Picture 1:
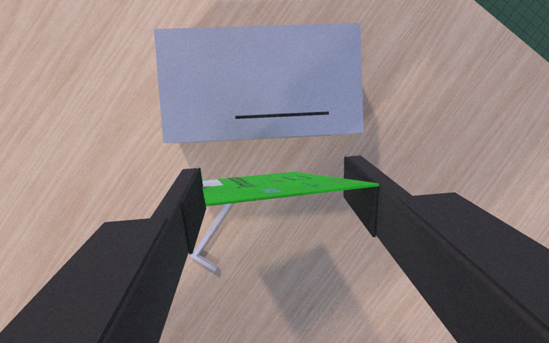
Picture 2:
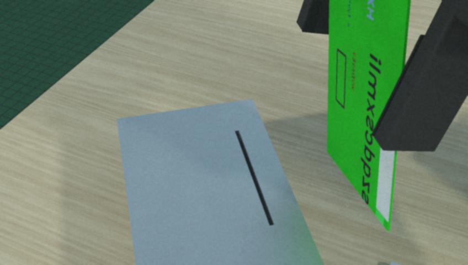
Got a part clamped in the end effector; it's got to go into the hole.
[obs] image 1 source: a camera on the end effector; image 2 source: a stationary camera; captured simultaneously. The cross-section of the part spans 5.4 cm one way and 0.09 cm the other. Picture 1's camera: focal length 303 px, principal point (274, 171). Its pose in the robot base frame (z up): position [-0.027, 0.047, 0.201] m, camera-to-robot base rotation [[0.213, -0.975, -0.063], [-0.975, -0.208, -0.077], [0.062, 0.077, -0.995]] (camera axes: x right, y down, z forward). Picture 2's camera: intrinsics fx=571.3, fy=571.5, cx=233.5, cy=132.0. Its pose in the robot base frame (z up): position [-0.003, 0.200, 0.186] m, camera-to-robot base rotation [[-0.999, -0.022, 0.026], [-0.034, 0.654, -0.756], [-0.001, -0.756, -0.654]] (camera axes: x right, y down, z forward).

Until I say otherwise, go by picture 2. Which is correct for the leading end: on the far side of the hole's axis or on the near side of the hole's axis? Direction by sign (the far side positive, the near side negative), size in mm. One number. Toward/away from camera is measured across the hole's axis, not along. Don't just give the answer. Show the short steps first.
Leading end at (354, 187), hole at (252, 173)
Gap along the axis ≈ 5.3 mm
Pushed straight in, it lands at (353, 196)
Its miss has a component of 11.4 px to the near side
Scale that way ≈ 1.82 px/mm
Offset = 11.4 / 1.82 = 6.3 mm
=> -6.3

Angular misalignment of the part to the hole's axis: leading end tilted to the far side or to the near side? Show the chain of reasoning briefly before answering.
If it were straight, the part would be seen about 45° from end-on
It's seen about 54° from end-on
Its top leans 54 - 45 = 9° to the far side, so its leading end points to the near side
=> Near side

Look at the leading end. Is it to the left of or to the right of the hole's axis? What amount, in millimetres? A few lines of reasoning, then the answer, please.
Leading end at (354, 187), hole at (252, 173)
Gap along the axis ≈ 5.3 mm
Pushed straight in, it lands at (353, 196)
Its miss has a component of 102.1 px right
Scale that way ≈ 2.55 px/mm
Offset = 102.1 / 2.55 = 40.0 mm
=> Right, 40.0 mm

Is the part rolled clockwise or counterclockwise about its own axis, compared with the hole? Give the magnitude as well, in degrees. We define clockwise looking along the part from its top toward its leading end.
Counterclockwise, 1°

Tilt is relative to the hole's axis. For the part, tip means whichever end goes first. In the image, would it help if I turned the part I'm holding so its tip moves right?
No

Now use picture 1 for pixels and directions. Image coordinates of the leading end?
(249, 176)

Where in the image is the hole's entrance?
(282, 115)

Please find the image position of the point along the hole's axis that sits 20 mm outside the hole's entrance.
(286, 111)

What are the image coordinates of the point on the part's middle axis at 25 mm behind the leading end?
(257, 179)

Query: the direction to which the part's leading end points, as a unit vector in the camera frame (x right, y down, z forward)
[-0.25, -0.04, 0.97]

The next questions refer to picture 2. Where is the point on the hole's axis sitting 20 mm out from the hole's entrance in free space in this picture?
(254, 136)

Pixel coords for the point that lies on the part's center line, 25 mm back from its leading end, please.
(357, 130)

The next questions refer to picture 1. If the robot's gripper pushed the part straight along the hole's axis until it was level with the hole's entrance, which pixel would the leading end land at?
(249, 175)

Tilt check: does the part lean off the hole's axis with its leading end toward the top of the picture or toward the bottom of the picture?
Down
